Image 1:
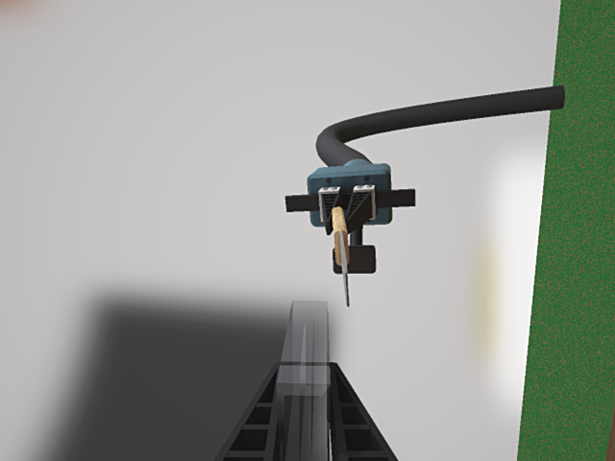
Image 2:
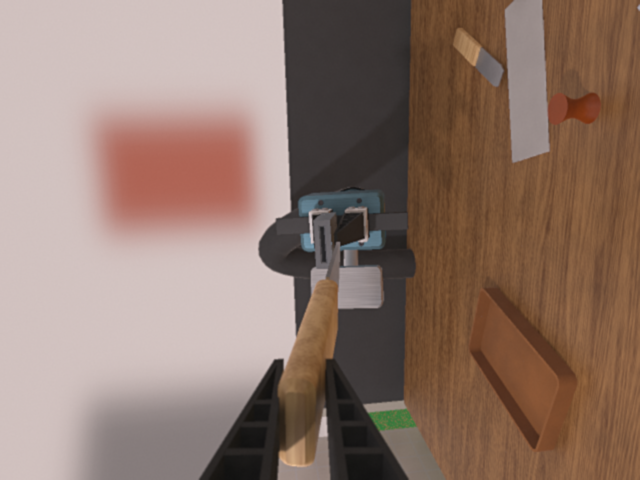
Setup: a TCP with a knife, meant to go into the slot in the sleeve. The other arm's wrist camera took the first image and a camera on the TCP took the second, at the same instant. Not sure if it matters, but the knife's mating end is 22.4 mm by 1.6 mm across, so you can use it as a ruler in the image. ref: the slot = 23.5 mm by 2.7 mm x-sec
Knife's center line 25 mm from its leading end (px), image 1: [344, 270]
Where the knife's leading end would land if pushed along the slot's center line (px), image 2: [346, 239]
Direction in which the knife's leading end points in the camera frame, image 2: [0.12, -0.24, 0.96]
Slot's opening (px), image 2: [323, 244]
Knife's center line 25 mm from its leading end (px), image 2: [334, 276]
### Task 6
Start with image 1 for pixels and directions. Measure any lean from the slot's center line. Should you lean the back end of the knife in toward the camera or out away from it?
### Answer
away
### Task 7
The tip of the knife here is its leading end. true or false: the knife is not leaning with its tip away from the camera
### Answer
false
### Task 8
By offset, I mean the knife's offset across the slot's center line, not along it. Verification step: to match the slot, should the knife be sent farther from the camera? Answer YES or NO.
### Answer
NO
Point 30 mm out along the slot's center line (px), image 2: [317, 254]
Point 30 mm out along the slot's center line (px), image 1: [312, 311]
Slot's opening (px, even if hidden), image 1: [309, 348]
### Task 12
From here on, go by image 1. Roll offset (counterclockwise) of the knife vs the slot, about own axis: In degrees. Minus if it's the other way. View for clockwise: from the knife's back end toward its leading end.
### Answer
-5
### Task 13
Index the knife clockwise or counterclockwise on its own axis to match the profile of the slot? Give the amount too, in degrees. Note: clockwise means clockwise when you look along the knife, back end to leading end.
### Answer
Counterclockwise, 5°
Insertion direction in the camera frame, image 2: [0.12, -0.17, 0.98]
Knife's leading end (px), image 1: [347, 290]
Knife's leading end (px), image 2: [339, 260]
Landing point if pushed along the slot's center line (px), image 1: [359, 358]
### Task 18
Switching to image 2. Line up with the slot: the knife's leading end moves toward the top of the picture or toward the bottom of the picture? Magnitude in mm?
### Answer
Down, 4.0 mm
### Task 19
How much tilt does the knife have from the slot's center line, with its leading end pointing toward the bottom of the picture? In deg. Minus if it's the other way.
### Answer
-4
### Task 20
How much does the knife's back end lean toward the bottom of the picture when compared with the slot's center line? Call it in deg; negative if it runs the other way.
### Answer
4
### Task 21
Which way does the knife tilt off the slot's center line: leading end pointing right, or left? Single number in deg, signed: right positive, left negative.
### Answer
0
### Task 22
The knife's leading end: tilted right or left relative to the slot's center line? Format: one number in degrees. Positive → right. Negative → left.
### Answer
0
